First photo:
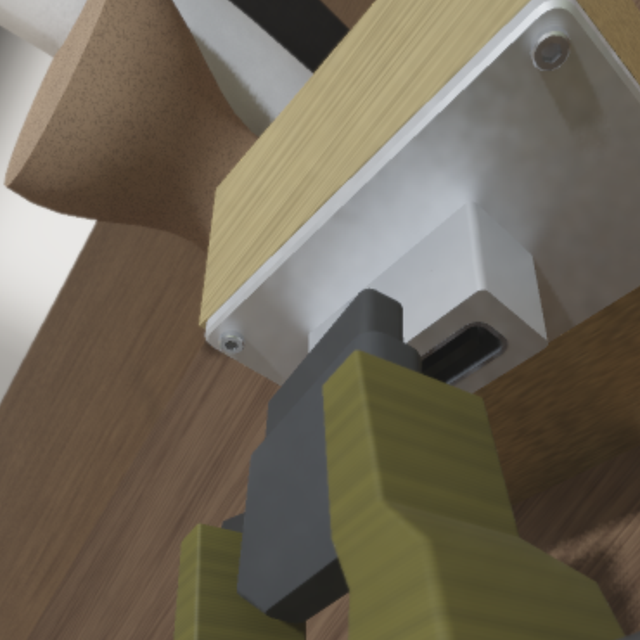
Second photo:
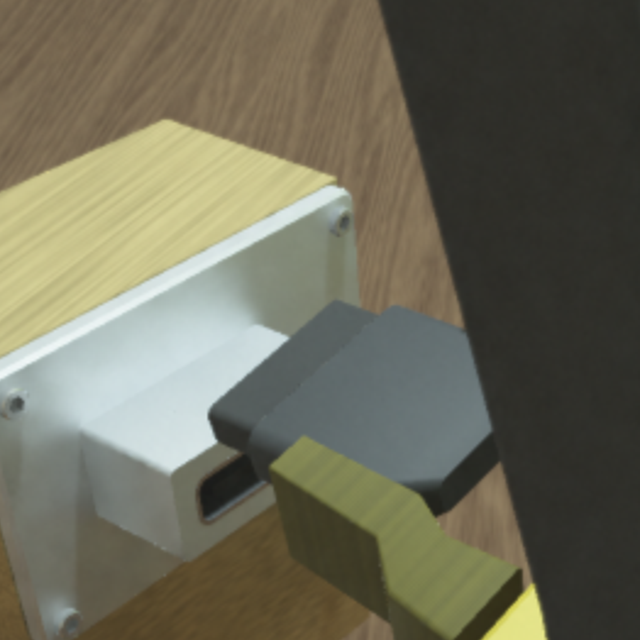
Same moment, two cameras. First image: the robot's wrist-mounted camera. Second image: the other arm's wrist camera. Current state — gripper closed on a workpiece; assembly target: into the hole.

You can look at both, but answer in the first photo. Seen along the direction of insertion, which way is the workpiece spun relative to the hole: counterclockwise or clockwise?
It's spun counterclockwise.
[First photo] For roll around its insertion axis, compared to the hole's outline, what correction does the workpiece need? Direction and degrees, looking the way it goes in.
Clockwise 10°
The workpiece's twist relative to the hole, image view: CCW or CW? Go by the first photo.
CCW
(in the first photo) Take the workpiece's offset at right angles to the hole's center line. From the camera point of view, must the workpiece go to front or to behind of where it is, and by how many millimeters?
To behind, 15 mm
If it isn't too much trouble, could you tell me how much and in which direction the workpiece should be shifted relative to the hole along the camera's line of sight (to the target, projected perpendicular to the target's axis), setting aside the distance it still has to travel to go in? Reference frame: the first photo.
15 mm away from the camera
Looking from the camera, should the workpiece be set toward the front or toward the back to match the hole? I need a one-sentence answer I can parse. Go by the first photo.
It should be set toward the back.
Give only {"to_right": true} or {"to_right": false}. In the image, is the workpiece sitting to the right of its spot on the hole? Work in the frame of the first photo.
{"to_right": false}
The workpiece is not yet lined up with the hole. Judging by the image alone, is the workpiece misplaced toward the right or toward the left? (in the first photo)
Toward the left
